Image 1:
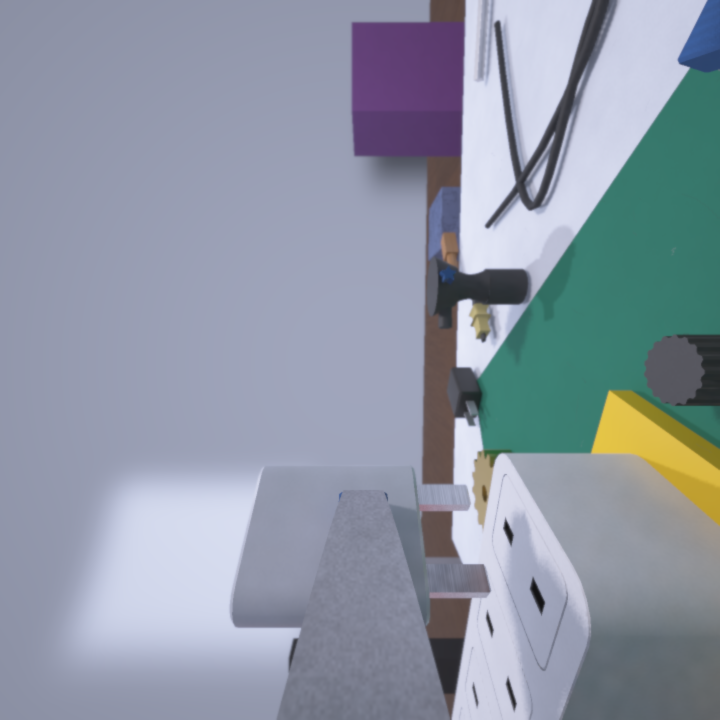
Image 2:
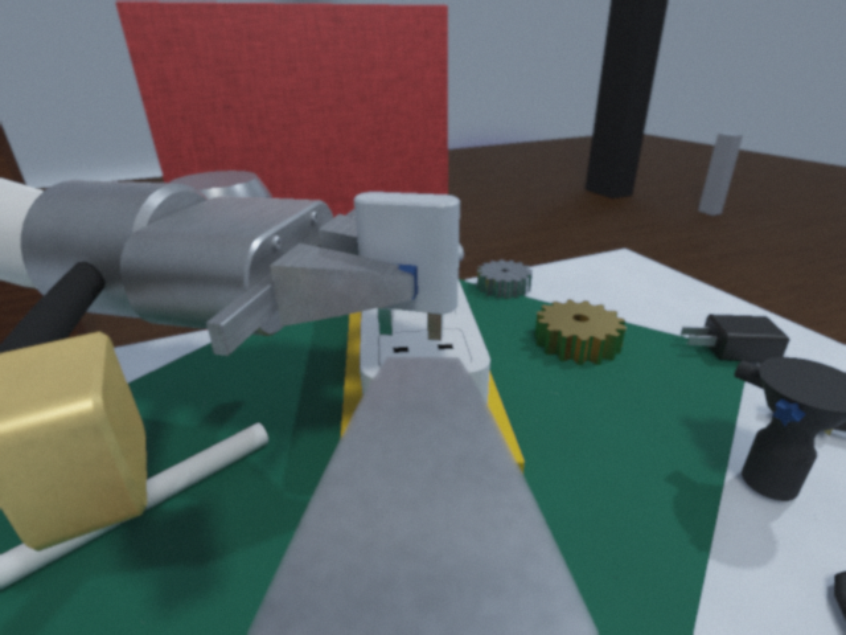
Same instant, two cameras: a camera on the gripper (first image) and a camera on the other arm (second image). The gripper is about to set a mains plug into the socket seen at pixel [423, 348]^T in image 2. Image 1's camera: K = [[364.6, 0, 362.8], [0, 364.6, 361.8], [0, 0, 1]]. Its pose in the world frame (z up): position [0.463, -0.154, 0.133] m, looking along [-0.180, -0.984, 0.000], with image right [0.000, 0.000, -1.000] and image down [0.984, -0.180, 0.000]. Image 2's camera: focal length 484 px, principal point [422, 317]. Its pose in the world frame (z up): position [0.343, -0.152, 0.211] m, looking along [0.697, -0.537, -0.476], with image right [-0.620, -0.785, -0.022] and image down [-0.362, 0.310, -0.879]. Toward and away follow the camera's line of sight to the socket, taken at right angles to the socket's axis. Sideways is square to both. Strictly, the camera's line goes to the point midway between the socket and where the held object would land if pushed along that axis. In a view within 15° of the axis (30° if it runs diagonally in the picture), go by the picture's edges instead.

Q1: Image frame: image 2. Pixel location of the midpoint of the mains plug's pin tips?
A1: [411, 336]
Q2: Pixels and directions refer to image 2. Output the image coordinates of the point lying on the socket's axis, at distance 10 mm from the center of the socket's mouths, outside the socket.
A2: [422, 330]
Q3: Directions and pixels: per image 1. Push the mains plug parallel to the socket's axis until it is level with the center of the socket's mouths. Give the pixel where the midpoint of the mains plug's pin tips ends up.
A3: [541, 535]
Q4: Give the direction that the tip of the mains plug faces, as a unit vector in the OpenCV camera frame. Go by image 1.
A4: [1.00, 0.00, 0.00]
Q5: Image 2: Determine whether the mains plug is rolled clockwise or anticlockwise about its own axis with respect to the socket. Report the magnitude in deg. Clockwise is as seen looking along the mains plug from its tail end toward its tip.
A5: clockwise, 19°
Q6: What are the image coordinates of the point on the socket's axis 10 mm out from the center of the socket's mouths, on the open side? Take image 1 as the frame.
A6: [488, 560]
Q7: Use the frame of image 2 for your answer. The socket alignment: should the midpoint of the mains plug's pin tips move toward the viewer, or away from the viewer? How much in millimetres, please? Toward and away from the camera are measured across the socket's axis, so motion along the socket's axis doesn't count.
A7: away, 18 mm
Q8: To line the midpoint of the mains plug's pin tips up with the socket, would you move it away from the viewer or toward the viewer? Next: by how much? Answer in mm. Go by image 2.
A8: away, 18 mm
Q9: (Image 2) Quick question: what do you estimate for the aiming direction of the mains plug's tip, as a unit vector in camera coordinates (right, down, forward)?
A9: [0.02, 0.88, 0.48]
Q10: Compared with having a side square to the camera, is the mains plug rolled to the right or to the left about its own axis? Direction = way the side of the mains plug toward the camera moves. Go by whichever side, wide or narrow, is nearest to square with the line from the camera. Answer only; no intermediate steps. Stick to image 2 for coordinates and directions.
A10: left
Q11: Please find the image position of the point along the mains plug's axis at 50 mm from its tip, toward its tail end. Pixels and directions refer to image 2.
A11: [406, 226]
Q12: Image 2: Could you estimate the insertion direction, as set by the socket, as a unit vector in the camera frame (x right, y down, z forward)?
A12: [0.02, 0.88, 0.48]
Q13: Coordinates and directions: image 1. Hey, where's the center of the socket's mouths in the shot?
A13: [521, 560]
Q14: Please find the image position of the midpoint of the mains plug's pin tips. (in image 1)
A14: [476, 535]
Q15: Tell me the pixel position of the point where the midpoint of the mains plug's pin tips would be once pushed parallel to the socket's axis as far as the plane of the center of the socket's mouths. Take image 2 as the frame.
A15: [412, 369]
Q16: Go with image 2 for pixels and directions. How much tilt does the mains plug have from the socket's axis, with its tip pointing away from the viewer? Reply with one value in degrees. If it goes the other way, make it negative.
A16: 0
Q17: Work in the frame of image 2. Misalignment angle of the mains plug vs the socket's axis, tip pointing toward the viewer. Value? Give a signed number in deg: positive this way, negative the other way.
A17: 0
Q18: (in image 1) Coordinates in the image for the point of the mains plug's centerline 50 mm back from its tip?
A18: [293, 535]
